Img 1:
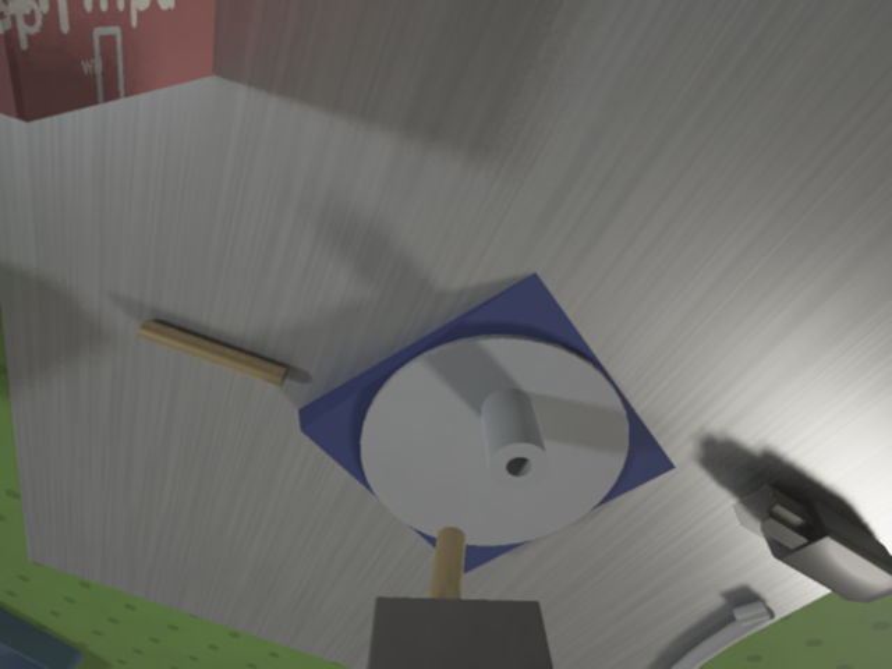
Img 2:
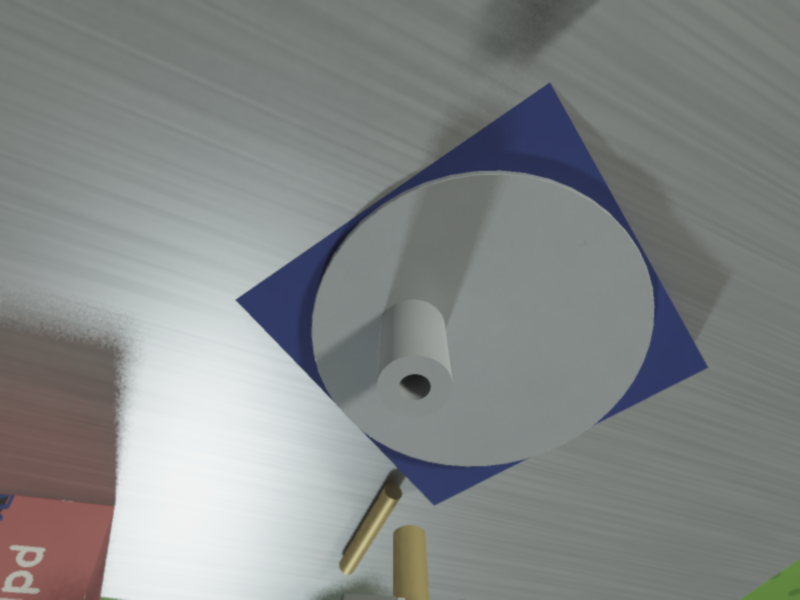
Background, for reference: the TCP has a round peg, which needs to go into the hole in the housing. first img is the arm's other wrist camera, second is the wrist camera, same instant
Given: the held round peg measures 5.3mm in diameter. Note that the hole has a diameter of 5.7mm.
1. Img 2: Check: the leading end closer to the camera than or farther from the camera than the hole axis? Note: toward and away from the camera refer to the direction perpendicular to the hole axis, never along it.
farther
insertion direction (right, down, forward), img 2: [-0.01, -0.46, 0.89]
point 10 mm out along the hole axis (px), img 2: (416,425)
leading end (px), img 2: (409,534)
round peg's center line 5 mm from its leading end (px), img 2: (410,564)
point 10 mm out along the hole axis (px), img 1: (526,502)
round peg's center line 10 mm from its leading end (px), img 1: (445,586)
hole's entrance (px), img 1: (519,466)
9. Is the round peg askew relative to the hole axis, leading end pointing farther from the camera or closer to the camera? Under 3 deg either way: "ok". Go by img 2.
closer
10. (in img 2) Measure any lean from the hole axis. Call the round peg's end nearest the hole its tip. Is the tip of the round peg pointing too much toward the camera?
Yes
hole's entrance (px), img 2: (414,387)
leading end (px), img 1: (451,536)
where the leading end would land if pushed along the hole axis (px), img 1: (449,465)
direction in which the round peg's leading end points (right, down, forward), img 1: [0.11, -0.48, 0.87]
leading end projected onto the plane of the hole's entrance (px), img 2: (407,452)
